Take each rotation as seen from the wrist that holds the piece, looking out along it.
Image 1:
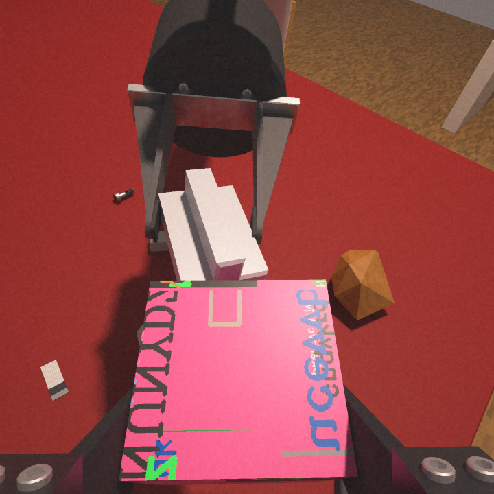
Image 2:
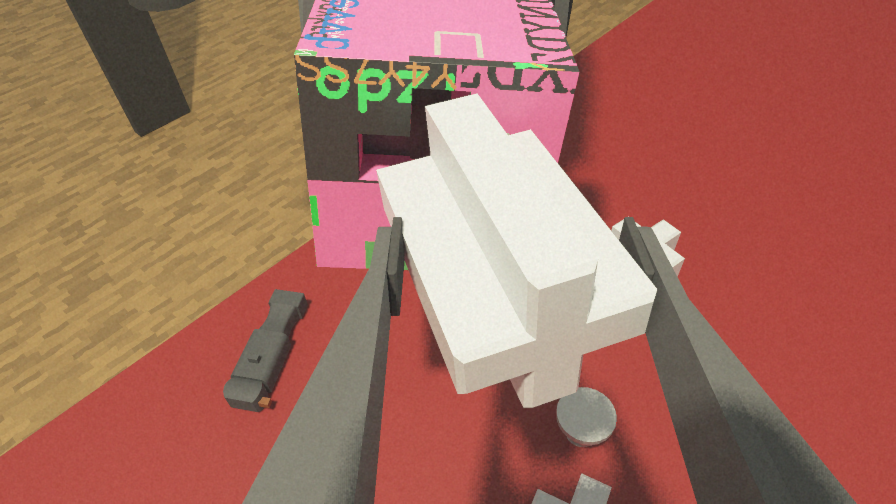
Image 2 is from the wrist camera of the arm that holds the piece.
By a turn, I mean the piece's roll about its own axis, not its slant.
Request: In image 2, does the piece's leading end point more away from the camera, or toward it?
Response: Away

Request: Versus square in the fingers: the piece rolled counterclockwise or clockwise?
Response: Counterclockwise
